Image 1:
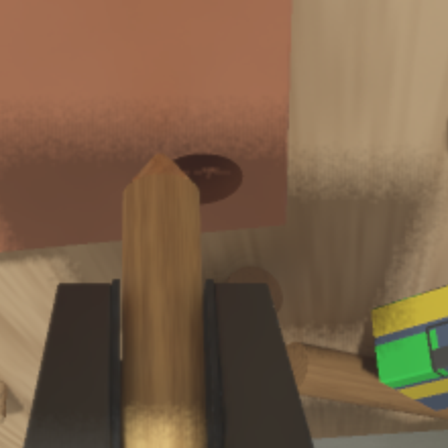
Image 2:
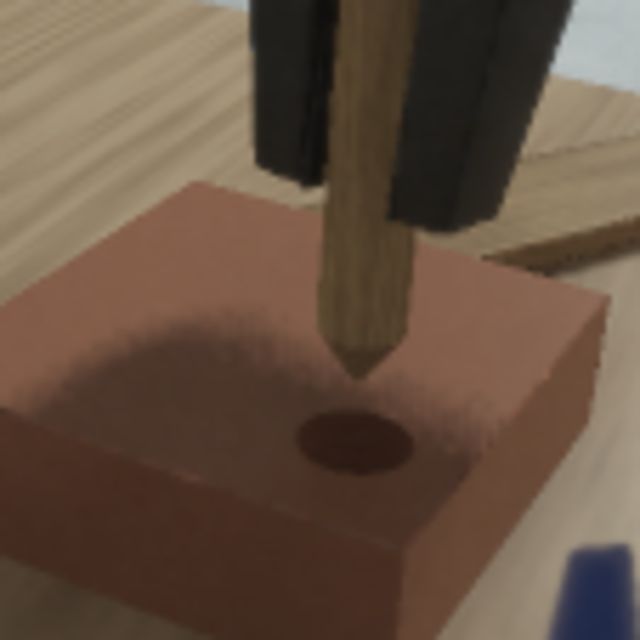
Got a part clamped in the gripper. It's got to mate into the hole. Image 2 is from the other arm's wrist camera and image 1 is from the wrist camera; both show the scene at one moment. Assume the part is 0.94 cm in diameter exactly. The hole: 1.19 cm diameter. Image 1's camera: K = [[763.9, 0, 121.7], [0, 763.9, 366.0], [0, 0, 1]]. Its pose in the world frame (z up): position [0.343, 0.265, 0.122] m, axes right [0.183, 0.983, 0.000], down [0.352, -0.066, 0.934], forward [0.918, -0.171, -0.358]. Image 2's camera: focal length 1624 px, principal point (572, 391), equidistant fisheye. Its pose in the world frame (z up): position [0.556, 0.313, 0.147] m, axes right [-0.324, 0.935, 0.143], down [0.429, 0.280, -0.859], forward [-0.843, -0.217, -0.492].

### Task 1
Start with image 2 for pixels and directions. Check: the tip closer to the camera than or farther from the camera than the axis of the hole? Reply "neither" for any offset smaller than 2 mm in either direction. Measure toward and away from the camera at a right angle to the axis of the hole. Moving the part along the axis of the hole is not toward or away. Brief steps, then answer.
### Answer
Image 2: tip at (357, 375), hole at (355, 441)
Image 1: tip at (160, 158), hole at (198, 180)
Let g be the gap along the axis, d the offset away from image 2's camera, and s the offset to the right in image 2
s ≈ -0.3 mm
In image 2 it looks 6.8 mm out along the axis: 0.85 g + 0.53 d = 6.8
In image 1 it looks -3.0 mm out along the axis: 0.82 g - 0.5 d - 0.26 s = -3.0
Solving: g = 2.1 mm, d = 9.5 mm
Final answer: farther

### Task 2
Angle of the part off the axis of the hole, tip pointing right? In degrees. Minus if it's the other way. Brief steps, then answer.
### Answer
Tip at (357, 375)
30 mm back along its center line: (381, 100)
If it were straight, that would be at (384, 101)
The difference has a component of 2.7 px left
At about 10.53 px/mm, that's 2.7 / 10.53 = 0.3 mm
Its tail end leans asin(0.3 / 30) = 1° that way, so its tip points right
Final answer: +1
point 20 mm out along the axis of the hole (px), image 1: (204, 314)
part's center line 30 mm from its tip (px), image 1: (162, 384)
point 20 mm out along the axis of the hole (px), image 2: (371, 258)
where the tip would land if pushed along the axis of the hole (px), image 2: (356, 392)
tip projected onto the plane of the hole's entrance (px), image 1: (160, 144)
